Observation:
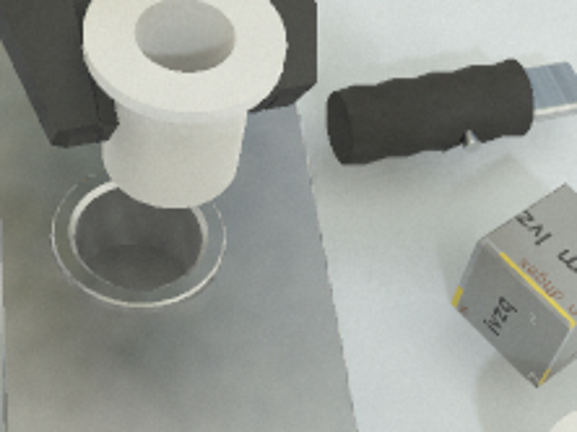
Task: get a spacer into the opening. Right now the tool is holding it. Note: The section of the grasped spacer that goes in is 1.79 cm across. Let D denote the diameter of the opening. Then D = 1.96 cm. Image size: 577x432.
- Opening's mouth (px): (138, 232)
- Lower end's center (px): (170, 154)
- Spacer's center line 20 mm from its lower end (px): (183, 46)
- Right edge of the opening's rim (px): (202, 238)
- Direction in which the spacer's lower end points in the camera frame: [-0.08, 0.55, 0.83]
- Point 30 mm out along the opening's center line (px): (149, 100)
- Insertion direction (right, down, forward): [-0.06, 0.55, 0.83]
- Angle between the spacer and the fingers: 62°
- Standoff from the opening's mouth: 30 mm
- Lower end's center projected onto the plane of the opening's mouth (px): (157, 280)
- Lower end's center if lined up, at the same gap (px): (149, 102)
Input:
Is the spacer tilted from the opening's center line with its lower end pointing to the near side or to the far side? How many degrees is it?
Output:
0°
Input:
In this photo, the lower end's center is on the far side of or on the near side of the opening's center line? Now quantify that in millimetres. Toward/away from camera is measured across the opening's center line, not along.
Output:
Near side, 9 mm
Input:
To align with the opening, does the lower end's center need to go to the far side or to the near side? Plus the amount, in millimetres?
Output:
Far side, 9 mm
